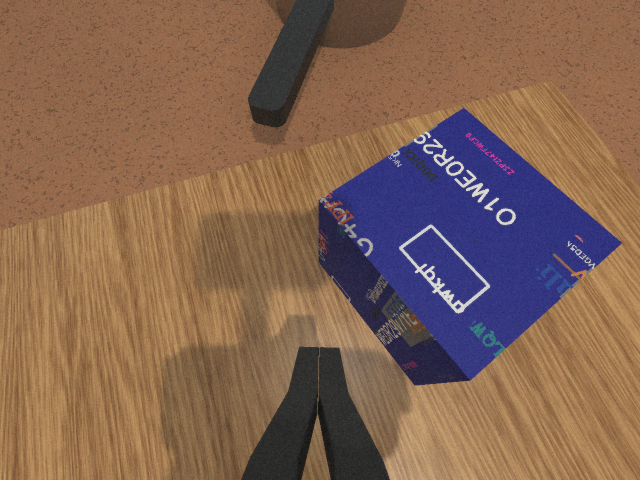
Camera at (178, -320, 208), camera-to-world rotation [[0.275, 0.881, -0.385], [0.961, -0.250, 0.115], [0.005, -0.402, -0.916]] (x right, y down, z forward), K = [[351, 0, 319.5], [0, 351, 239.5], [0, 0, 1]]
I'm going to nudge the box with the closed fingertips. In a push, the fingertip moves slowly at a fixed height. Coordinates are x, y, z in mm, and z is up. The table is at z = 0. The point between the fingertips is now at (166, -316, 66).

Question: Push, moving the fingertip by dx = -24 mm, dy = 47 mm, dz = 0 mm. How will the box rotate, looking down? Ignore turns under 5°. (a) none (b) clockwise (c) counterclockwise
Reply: a

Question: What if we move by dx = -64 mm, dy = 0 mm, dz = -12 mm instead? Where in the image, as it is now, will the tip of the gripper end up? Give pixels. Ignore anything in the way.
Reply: (282, 226)

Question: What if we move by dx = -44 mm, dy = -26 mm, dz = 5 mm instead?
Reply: (228, 267)
